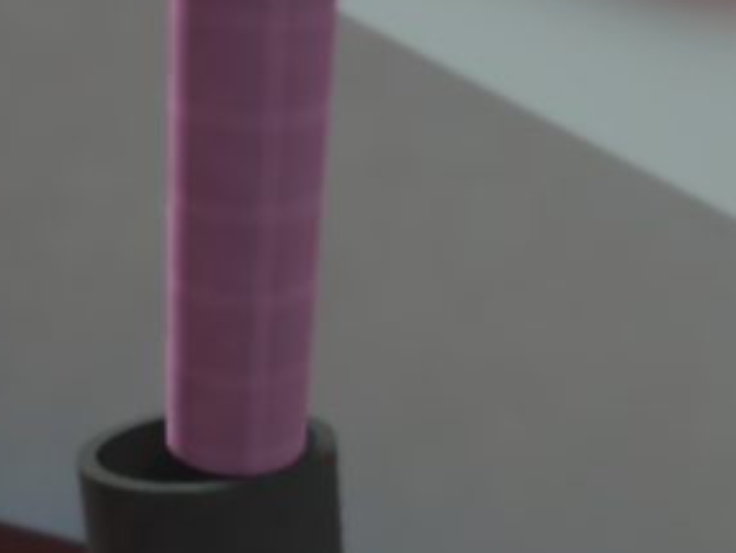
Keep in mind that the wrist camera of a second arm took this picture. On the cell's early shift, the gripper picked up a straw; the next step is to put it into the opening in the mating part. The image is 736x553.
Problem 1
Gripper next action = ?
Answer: Swing the straw's tail end 6 degrees to the left and 13 degrees away from the viewer, pivoting on its leading end. Move the straw 3 mm away from the viewer. Then guide it straight in.
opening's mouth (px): [206, 444]
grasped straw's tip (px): [235, 437]
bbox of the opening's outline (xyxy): [95, 411, 317, 483]
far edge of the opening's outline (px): [204, 412]
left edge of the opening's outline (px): [95, 453]
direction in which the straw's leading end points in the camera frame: [-0.03, 0.88, 0.47]
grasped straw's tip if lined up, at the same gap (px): [204, 427]
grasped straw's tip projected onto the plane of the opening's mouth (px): [237, 454]
